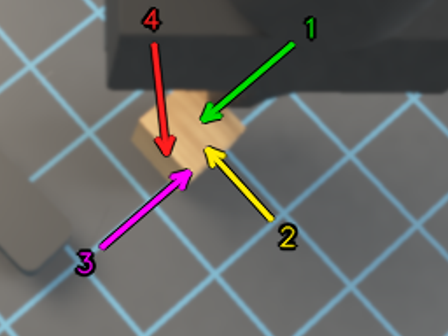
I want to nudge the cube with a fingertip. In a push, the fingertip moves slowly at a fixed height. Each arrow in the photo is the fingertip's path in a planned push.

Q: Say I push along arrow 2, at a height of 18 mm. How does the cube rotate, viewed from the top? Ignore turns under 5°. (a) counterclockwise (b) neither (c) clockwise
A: b
